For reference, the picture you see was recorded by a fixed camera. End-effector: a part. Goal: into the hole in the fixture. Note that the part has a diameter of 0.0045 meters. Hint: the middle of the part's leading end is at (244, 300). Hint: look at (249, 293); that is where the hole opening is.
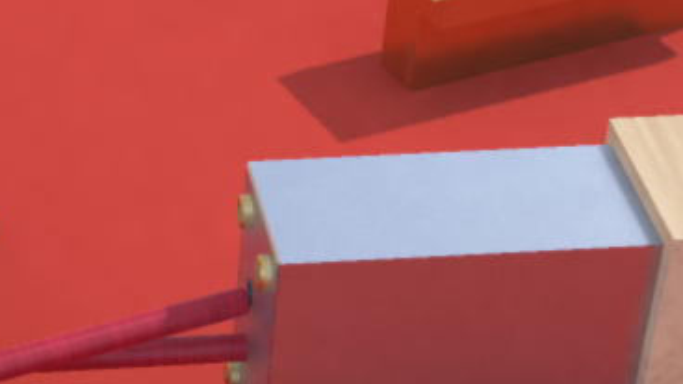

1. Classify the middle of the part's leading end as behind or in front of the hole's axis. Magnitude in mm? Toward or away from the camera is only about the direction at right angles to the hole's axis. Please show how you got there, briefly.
Tip at (244, 300), hole at (249, 293)
Gap along the axis ≈ 0.7 mm
Pushed straight in, it lands at (249, 300)
Its miss has a component of 0.8 px away from the viewer
Scale that way ≈ 1.18 px/mm
Offset = 0.8 / 1.18 = 0.7 mm
Answer: 0.7 mm behind
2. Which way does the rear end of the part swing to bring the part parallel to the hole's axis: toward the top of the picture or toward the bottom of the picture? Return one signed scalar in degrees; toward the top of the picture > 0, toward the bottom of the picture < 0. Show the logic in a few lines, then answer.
Tip at (244, 300)
30 mm back along its center line: (66, 348)
If it were straight, that would be at (50, 310)
The difference has a component of 38.1 px toward the bottom of the picture
At about 6.62 px/mm, that's 38.1 / 6.62 = 5.8 mm
Its rear end leans asin(5.8 / 30) = 11° that way, so its tip points toward the top of the picture
Answer: 11
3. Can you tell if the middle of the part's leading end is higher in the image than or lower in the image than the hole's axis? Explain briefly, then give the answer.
Tip at (244, 300), hole at (249, 293)
Gap along the axis ≈ 0.7 mm
Pushed straight in, it lands at (249, 300)
Its miss has a component of 6.4 px toward the bottom of the picture
Scale that way ≈ 6.52 px/mm
Offset = 6.4 / 6.52 = 1.0 mm
Answer: lower
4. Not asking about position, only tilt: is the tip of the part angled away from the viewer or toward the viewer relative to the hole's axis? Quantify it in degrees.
14° away
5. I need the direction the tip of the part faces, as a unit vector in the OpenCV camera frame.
[0.91, -0.24, 0.32]
